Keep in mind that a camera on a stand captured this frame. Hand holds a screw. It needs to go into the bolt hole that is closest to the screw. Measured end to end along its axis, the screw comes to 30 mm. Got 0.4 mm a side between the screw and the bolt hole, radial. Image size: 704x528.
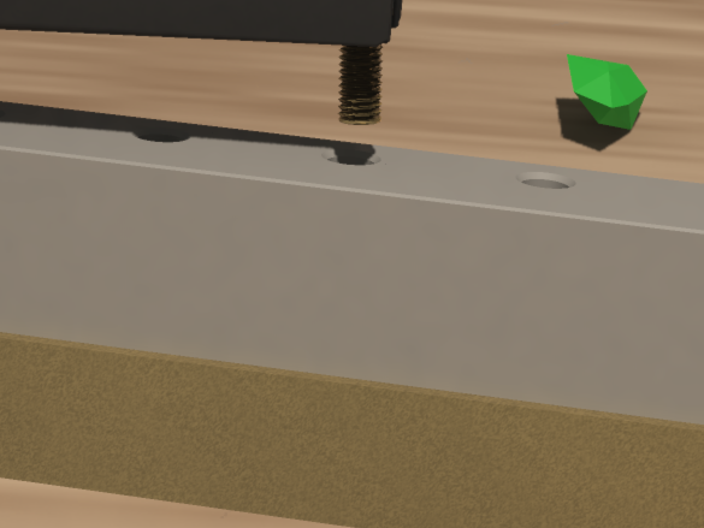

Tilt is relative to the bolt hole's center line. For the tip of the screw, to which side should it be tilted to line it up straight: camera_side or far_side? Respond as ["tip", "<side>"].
["tip", "far_side"]

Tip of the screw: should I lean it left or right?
Left.

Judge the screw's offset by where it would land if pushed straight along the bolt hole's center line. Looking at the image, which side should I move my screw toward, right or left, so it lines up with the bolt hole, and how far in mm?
Left, 1.0 mm

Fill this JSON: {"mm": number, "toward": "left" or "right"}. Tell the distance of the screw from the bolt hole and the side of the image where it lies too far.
{"mm": 1.0, "toward": "right"}

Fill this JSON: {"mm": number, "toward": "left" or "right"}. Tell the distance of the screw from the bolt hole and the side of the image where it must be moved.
{"mm": 1.0, "toward": "left"}
